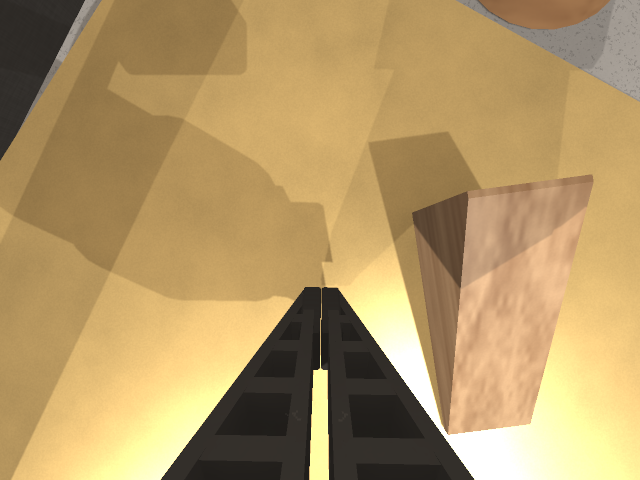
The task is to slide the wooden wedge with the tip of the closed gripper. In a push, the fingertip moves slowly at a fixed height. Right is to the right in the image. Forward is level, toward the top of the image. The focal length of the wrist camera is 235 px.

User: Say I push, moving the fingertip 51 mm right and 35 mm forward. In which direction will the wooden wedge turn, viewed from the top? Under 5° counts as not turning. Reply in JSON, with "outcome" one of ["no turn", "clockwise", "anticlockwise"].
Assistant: {"outcome": "clockwise"}

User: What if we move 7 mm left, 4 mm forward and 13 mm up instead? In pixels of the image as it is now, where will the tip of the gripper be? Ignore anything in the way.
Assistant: [300, 301]
